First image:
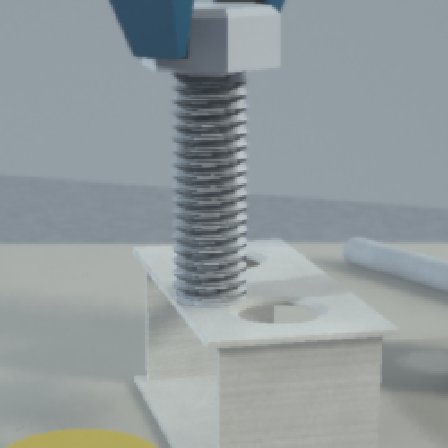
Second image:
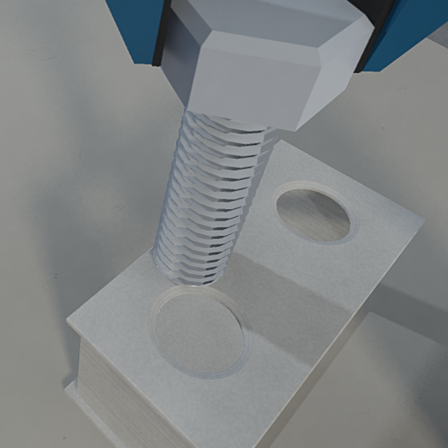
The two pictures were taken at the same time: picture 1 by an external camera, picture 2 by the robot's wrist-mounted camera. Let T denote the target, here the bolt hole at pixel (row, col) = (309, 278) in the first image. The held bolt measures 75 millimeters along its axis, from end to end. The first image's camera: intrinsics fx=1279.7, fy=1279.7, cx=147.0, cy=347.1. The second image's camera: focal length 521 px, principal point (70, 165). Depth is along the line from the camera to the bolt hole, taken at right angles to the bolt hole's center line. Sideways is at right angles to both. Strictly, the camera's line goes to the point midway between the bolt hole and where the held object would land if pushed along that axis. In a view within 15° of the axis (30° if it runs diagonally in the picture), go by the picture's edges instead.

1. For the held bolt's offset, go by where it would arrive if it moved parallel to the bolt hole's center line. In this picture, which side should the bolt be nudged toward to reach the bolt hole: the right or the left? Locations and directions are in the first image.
It should be nudged toward the right.
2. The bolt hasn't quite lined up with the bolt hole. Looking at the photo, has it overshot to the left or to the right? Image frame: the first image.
It has overshot to the left.
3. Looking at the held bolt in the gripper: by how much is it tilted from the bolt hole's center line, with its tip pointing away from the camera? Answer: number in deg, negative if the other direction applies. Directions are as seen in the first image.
0
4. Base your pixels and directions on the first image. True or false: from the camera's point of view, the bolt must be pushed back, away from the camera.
False
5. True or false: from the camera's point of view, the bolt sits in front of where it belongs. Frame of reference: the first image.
False
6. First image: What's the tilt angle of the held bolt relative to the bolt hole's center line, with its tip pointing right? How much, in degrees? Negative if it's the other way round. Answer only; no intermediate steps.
0
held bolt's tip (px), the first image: (209, 297)
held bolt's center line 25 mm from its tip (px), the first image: (209, 204)
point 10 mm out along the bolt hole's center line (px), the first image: (278, 271)
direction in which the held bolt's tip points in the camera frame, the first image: [0.01, 0.95, 0.30]
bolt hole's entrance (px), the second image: (200, 328)
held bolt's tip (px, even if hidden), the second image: (188, 258)
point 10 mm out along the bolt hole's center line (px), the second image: (208, 306)
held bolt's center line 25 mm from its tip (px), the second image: (207, 195)
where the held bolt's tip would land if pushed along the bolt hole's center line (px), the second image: (188, 258)
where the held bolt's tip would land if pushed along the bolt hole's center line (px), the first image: (209, 298)
